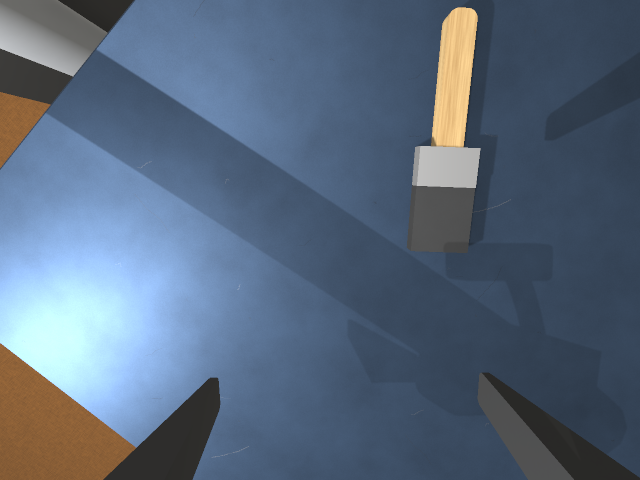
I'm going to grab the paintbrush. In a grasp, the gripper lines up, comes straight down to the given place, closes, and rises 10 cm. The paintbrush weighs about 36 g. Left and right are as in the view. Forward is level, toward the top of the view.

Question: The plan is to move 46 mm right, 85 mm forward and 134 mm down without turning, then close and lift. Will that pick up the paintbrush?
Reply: No.

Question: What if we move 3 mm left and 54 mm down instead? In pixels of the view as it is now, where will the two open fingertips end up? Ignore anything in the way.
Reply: [242, 327] and [427, 324]

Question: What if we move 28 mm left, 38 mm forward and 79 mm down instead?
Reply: [202, 243] and [371, 240]

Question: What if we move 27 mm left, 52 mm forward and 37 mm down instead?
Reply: [172, 231] and [388, 227]
